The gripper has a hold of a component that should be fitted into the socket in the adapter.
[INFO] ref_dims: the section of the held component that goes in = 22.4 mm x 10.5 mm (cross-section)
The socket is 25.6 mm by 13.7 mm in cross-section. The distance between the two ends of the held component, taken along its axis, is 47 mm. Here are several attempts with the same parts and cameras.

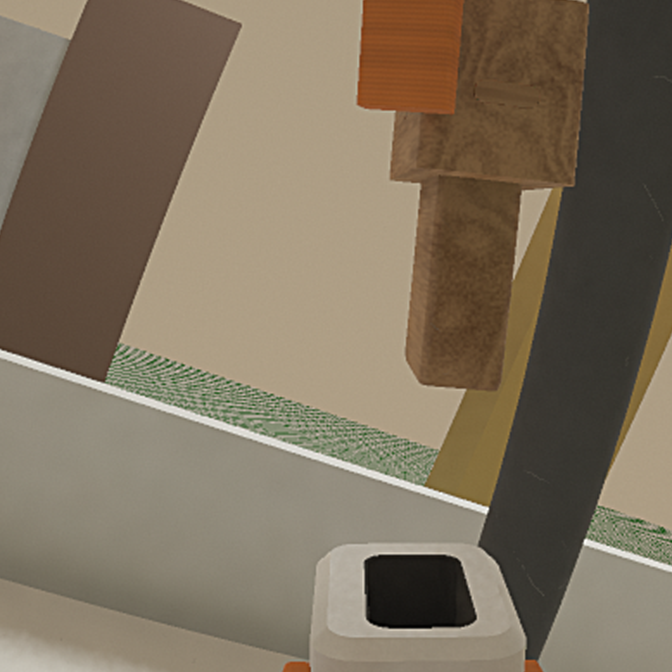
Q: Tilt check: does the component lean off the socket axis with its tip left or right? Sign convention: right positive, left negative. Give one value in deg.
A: -5
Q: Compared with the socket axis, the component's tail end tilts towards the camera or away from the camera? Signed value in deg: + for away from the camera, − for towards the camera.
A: 2
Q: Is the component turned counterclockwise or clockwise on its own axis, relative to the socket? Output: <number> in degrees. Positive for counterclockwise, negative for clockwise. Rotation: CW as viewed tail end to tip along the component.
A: 2
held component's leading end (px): [449, 374]
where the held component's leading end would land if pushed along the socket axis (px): [443, 576]
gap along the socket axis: 29.4 mm

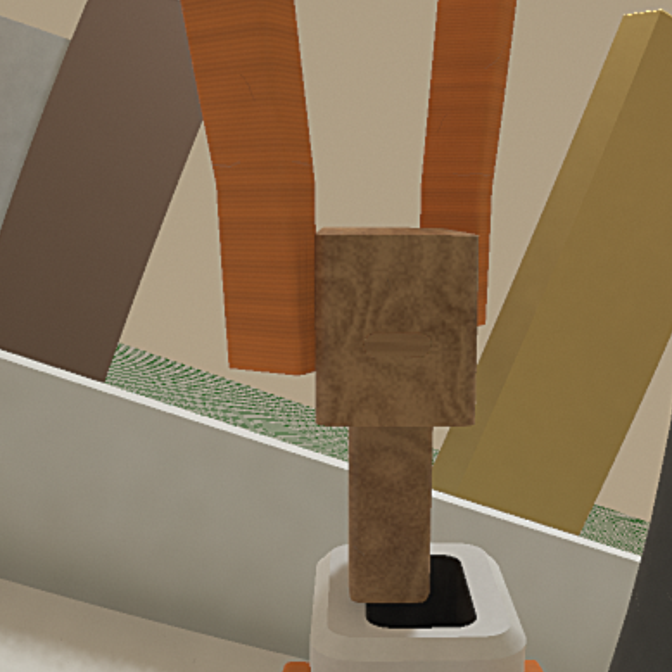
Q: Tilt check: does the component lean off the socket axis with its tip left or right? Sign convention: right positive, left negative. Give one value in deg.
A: 0
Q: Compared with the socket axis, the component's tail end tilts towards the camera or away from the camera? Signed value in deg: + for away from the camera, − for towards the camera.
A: 1
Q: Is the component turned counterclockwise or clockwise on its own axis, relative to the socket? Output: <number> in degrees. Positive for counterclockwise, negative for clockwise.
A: 0
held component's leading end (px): [385, 573]
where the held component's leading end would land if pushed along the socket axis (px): [385, 583]
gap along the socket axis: 1.5 mm

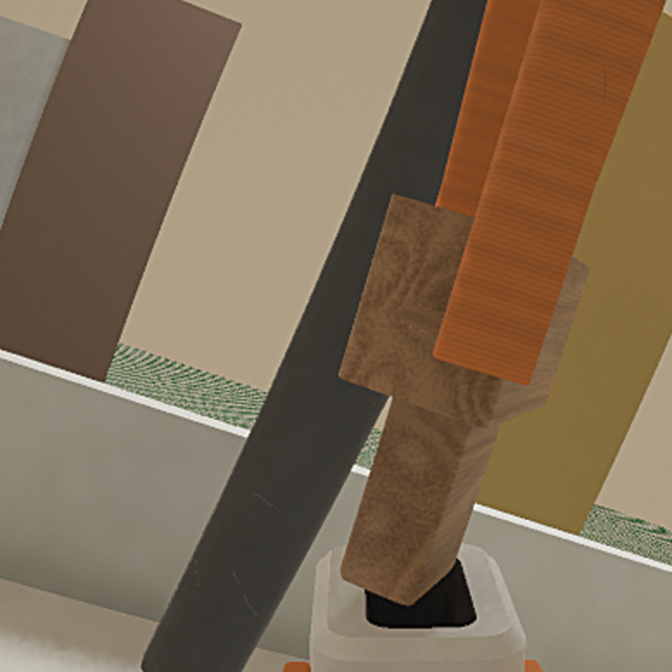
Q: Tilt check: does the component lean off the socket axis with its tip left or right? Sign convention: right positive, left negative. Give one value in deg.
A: -16
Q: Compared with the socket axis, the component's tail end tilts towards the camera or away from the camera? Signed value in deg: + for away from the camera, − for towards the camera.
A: 3
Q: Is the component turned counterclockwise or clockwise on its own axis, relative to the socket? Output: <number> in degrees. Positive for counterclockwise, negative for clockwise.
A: -22
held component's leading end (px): [398, 573]
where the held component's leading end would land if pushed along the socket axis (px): [398, 594]
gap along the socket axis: 3.1 mm

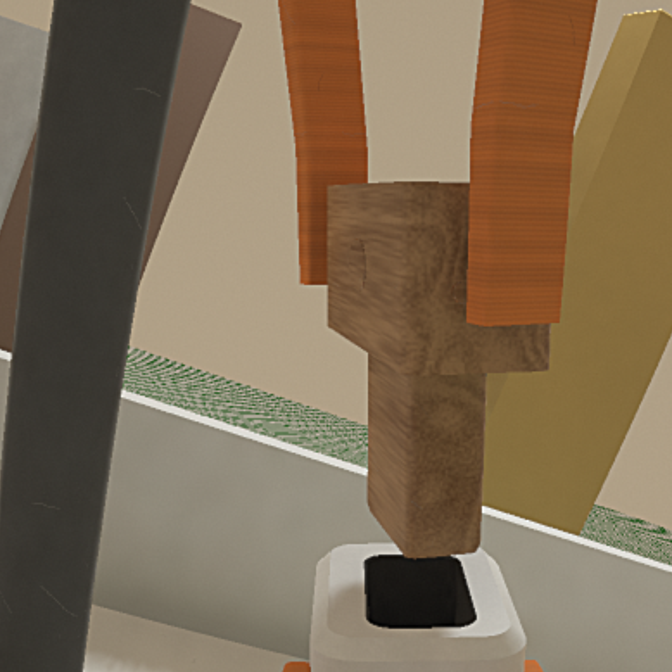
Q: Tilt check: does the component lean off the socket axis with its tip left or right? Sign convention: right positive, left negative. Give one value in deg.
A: 0
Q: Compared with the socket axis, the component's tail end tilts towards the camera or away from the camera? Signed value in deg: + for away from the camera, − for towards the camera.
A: 0
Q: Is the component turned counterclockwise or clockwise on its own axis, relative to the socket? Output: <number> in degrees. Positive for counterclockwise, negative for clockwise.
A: 13
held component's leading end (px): [420, 529]
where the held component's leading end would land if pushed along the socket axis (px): [419, 579]
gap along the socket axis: 7.6 mm

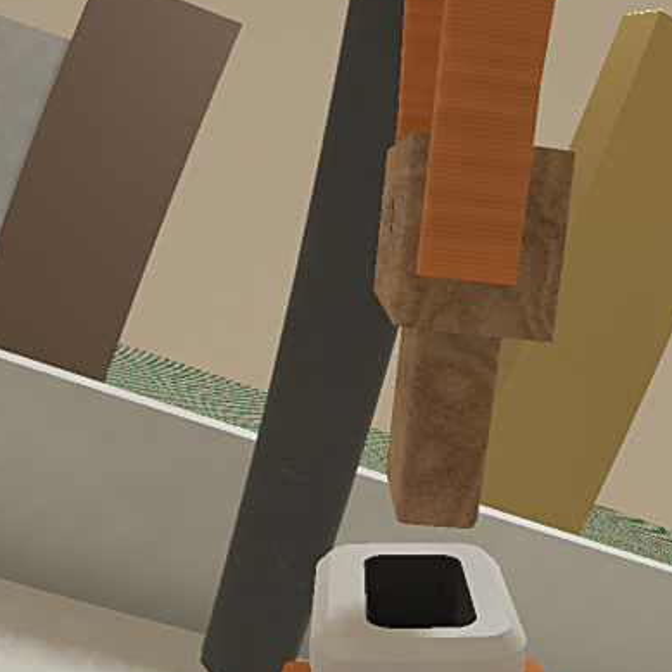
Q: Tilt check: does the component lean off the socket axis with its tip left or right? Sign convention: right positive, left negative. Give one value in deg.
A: -6
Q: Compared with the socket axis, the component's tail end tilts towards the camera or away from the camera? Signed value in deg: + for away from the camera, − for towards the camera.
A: 1
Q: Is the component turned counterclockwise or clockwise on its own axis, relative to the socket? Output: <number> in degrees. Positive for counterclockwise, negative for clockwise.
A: 2
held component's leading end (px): [427, 500]
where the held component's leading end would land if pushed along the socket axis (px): [425, 584]
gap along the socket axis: 12.3 mm

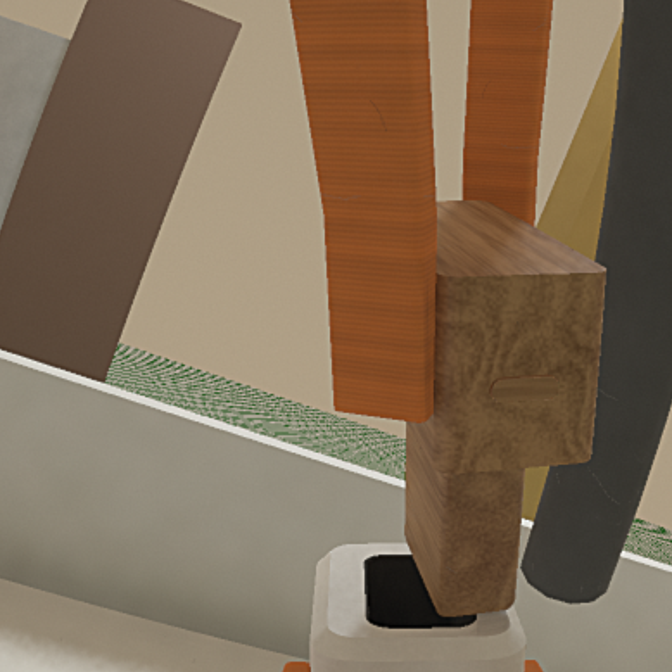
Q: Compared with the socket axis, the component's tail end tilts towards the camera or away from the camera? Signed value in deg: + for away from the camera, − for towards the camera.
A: -9
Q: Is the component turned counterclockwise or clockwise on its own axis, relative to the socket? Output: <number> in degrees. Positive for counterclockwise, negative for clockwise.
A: 9
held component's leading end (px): [456, 572]
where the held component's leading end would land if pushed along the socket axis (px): [455, 588]
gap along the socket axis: 2.5 mm

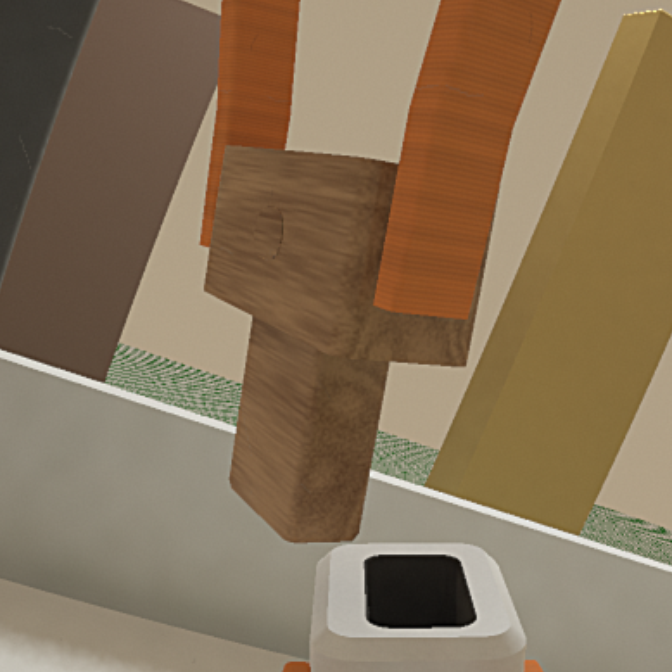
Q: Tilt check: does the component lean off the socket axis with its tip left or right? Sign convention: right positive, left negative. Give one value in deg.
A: -10
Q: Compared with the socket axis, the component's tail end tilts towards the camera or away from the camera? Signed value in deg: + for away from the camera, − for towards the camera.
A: 0
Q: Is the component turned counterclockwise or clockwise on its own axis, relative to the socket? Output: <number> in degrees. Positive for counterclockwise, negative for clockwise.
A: 27
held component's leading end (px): [289, 512]
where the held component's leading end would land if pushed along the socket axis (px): [291, 587]
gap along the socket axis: 11.2 mm

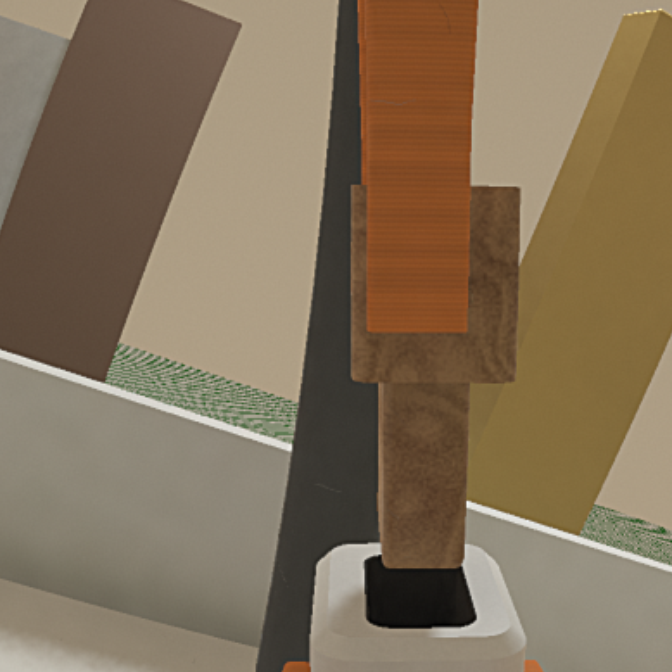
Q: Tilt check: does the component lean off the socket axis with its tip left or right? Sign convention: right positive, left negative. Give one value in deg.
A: 0
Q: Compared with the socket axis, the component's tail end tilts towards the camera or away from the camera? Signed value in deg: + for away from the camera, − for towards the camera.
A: 0
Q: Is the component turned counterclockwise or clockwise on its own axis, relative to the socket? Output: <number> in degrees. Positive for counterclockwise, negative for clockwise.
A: 0
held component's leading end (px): [418, 539]
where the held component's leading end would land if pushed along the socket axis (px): [416, 588]
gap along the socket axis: 7.2 mm
